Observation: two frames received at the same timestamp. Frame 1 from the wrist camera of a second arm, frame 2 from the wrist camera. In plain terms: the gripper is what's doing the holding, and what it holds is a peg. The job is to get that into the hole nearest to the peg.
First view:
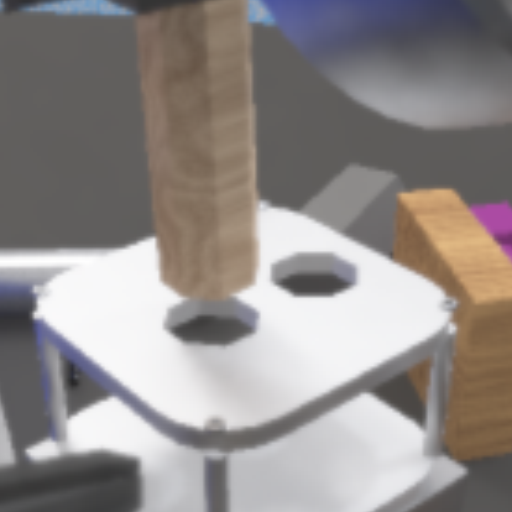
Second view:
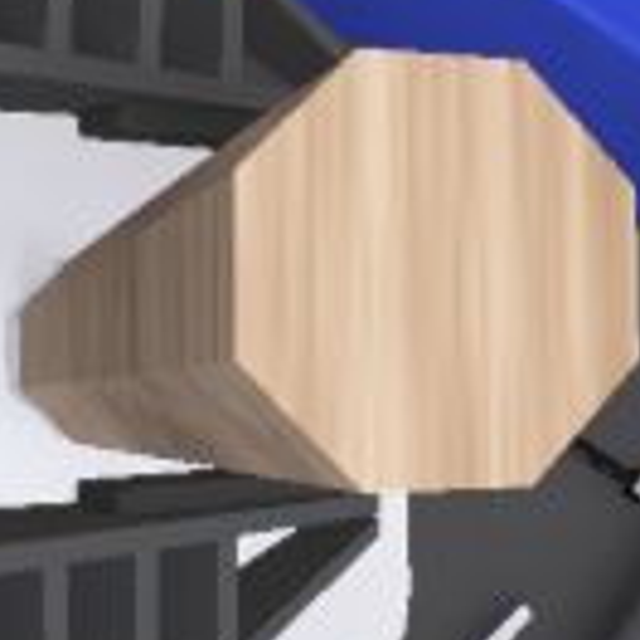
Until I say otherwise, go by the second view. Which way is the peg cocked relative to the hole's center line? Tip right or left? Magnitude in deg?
Right, 1 degree
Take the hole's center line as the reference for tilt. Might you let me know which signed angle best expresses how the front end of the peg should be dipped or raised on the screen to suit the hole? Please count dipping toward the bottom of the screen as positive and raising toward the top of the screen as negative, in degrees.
-3°
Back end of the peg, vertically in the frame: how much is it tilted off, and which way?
3°, up
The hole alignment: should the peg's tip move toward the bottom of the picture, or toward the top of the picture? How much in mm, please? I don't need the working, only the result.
0 mm
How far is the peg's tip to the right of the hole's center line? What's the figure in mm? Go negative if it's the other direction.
0
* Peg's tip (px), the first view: (210, 272)
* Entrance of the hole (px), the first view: (211, 319)
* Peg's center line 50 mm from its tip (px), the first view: (195, 60)
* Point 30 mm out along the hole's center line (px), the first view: (207, 200)
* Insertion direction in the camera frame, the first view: [0.05, 0.87, 0.49]
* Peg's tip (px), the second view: (109, 350)
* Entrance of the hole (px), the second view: (91, 348)
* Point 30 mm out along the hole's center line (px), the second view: (140, 351)
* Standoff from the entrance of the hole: 12 mm
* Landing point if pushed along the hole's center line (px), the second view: (91, 349)
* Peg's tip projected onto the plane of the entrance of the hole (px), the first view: (211, 319)
